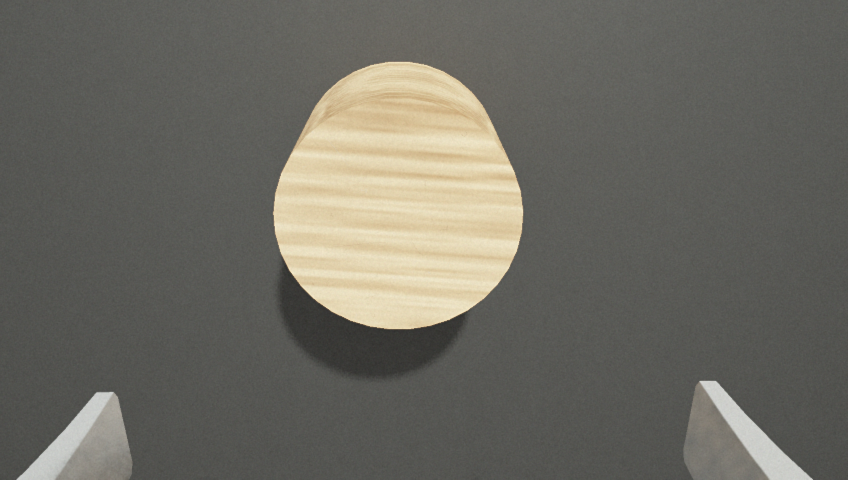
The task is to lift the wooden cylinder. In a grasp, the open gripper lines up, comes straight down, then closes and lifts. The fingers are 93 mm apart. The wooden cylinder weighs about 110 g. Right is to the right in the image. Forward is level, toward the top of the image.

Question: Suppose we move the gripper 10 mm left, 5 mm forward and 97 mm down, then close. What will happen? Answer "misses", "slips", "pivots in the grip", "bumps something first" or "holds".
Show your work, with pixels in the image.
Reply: Open fingertips: (212, 193) and (533, 190)
Their height above the table: 34 mm
Way in: clear.
The fingers overlap it by 19 mm from their tips.
Width at the pads: 65 mm
Once gripped, the pads press on it head-on.
Weight: about 110 g
Center of mass: (399, 188), 2 mm horizontally from the middle of where it's gripped
The pads can hold that.
Answer: holds
